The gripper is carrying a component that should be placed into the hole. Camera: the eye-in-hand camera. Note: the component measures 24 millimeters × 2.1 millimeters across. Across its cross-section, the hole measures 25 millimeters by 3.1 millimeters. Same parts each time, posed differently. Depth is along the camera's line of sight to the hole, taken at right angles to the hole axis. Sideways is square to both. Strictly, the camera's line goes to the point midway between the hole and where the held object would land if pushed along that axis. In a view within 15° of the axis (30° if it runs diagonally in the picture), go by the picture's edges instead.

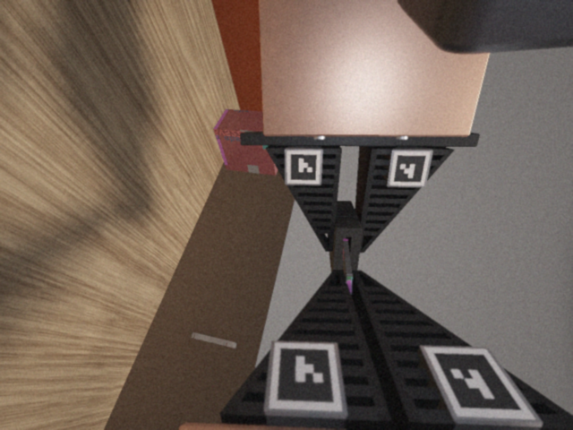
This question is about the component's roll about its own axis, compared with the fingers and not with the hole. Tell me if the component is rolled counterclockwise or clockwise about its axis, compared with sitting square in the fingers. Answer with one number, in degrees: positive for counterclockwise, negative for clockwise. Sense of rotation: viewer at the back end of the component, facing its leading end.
3

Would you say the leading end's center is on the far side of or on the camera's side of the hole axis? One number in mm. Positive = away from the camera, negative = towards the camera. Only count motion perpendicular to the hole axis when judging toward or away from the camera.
-2.1

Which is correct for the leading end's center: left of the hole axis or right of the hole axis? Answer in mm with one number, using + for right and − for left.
-1.0

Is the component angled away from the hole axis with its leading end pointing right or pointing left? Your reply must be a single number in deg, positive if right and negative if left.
3

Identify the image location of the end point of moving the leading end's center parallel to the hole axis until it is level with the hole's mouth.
(343, 254)

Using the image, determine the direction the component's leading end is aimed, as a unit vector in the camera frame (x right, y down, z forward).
[0.17, -0.33, 0.93]

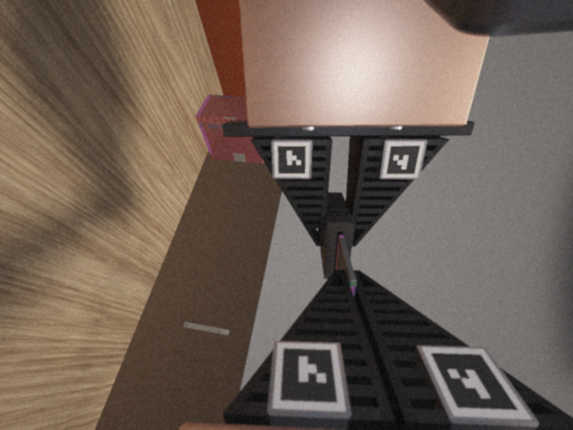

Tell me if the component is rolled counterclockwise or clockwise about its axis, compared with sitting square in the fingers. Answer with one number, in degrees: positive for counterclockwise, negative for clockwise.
0

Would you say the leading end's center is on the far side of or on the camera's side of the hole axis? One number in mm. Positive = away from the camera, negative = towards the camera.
0.0

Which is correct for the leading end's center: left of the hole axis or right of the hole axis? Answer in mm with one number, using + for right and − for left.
0.0

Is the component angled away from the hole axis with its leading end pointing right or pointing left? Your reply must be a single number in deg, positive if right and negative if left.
0

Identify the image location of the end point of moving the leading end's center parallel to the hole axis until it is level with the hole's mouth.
(338, 252)

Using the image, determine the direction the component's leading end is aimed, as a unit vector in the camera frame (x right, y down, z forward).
[0.04, -0.46, 0.89]

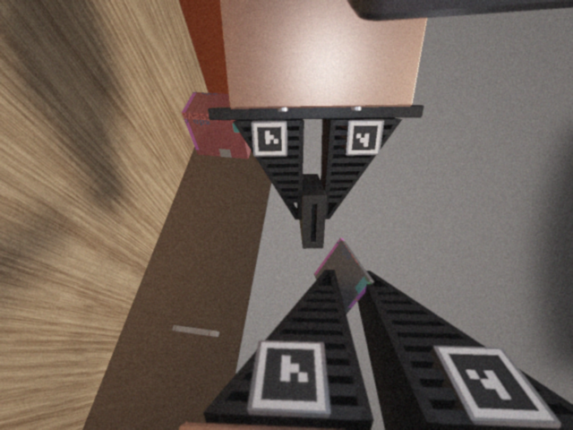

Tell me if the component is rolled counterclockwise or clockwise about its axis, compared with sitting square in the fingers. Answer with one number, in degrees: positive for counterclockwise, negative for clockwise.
-31

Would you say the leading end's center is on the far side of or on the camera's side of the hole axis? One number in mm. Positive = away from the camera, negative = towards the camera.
6.7

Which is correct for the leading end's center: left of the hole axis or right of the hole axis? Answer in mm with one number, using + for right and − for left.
3.3

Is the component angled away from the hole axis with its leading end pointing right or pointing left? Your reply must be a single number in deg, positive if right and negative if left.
-9

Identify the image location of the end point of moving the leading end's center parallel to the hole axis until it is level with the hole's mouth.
(321, 231)

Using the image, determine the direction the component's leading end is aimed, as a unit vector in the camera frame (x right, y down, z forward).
[-0.16, -0.43, 0.89]

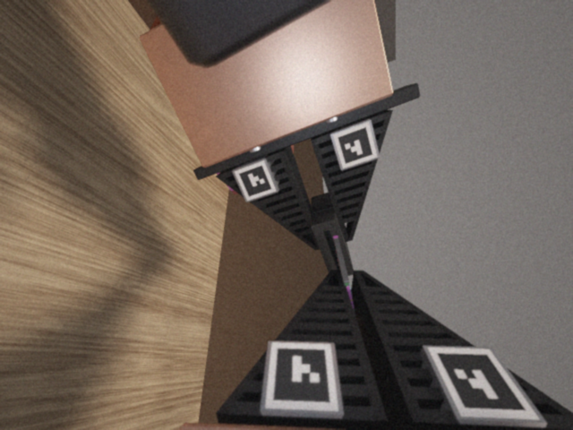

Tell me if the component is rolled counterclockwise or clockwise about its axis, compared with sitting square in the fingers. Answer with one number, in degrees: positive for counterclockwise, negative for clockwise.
13

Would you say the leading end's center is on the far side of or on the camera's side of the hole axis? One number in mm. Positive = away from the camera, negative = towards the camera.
0.9

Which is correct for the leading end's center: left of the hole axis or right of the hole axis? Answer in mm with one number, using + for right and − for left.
2.3

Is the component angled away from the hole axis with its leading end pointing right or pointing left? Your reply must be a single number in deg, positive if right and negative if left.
-2

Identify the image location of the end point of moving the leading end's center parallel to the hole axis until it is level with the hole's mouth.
(338, 252)

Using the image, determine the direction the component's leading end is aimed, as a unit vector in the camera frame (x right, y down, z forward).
[0.04, -0.46, 0.89]

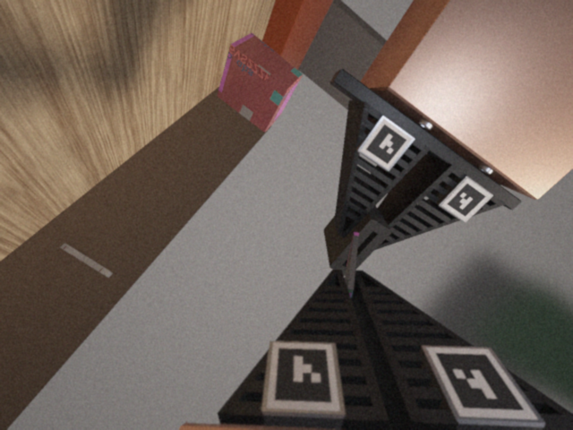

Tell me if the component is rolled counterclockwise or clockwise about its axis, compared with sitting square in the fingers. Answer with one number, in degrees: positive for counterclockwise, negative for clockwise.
-2

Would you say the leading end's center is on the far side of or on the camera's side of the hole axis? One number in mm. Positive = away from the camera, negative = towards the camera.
-4.3

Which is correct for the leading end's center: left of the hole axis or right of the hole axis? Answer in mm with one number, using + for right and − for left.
-3.3

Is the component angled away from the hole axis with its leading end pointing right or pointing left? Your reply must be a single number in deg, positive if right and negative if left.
17

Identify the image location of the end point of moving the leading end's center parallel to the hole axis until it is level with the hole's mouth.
(350, 245)

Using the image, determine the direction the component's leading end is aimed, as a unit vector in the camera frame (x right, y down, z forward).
[0.28, -0.60, 0.75]

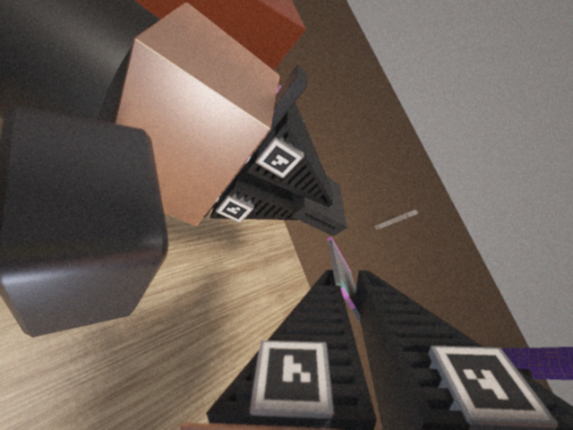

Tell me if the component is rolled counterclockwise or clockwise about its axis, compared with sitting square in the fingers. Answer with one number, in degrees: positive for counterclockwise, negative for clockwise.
29

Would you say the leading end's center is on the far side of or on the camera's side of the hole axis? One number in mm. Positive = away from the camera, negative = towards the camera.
-11.9

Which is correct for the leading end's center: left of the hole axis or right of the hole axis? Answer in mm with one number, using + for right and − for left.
8.4

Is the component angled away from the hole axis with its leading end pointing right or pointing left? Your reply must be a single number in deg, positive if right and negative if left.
-3

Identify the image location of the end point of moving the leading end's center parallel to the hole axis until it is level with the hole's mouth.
(333, 208)

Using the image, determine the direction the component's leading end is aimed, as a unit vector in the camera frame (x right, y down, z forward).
[0.04, -0.46, 0.89]
